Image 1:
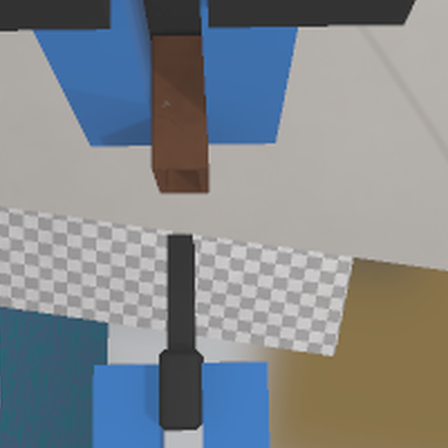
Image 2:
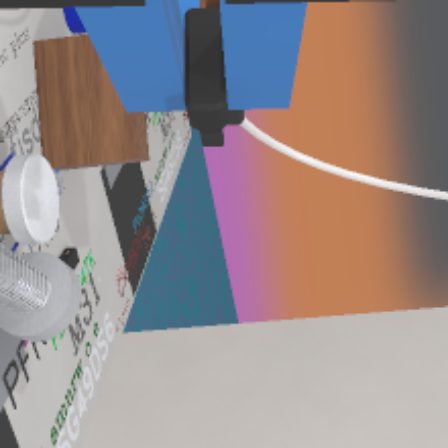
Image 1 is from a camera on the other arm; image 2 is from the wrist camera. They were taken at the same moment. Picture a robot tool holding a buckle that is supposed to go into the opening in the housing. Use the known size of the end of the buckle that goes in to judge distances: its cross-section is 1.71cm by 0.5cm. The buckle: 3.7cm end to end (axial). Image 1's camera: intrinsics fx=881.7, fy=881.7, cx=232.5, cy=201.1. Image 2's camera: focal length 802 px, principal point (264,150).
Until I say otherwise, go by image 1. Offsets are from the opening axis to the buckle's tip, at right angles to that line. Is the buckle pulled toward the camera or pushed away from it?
pushed

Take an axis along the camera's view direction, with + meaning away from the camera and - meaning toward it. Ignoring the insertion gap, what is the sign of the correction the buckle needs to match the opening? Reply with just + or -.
-

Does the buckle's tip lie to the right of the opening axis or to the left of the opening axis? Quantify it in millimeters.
Left, 0.3 mm

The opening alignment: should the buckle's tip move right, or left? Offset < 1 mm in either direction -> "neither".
neither

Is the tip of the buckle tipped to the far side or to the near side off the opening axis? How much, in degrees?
0°

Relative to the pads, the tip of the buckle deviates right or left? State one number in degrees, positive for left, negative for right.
0

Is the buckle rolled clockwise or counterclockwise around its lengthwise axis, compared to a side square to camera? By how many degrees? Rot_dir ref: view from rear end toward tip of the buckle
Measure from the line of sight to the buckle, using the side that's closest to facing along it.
Counterclockwise, 3°

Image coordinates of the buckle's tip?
(181,239)

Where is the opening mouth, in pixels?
(182,181)

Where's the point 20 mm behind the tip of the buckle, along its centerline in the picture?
(181,340)

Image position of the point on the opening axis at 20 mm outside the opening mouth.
(183,295)

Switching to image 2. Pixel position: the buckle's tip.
(212,114)

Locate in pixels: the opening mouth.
(218,32)

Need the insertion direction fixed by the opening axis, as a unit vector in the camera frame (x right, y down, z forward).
[-0.02, 0.26, 0.97]

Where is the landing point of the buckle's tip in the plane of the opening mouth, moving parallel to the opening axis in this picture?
(214,123)

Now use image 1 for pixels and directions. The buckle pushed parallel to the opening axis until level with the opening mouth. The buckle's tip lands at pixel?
(180,206)

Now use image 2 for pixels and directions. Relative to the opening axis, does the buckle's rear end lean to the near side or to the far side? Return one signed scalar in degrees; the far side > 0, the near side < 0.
0

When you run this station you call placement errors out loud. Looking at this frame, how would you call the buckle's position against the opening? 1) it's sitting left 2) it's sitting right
1

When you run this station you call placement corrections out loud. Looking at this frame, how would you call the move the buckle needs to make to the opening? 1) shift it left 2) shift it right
2
